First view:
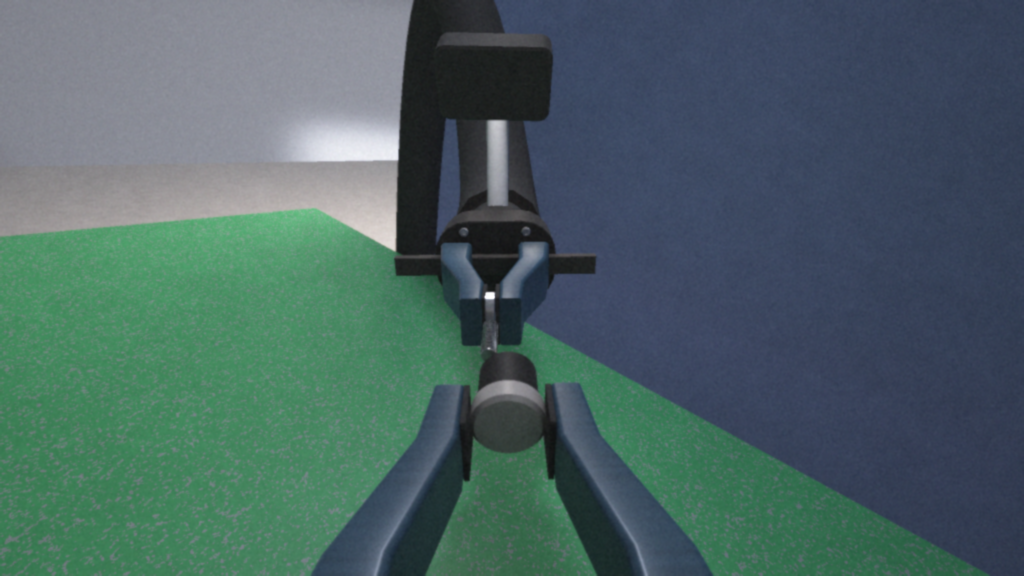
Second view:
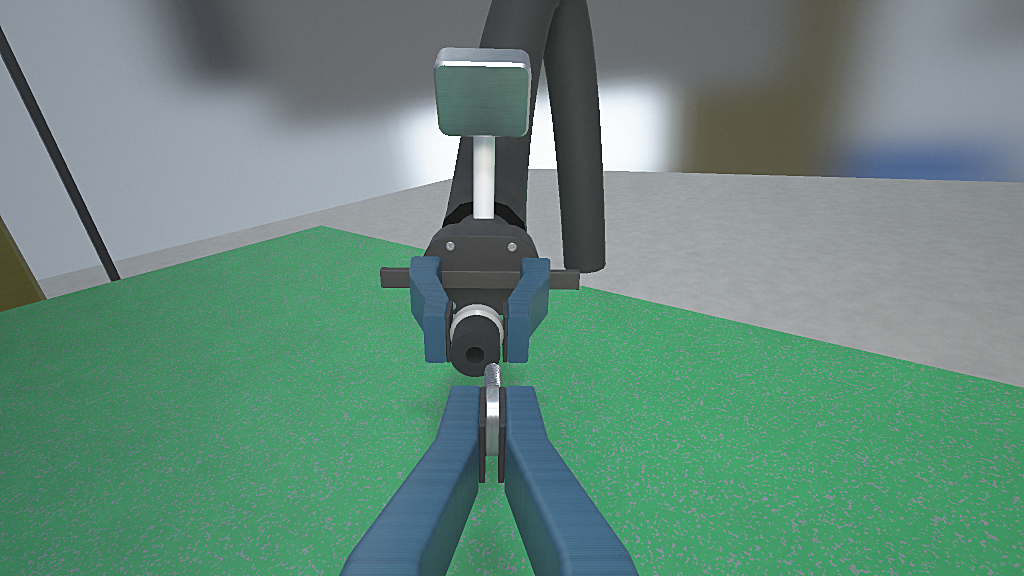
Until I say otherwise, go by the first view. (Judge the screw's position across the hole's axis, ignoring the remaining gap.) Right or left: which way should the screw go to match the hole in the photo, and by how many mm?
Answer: Right, 6.8 mm
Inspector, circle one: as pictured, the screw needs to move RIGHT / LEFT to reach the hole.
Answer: Right
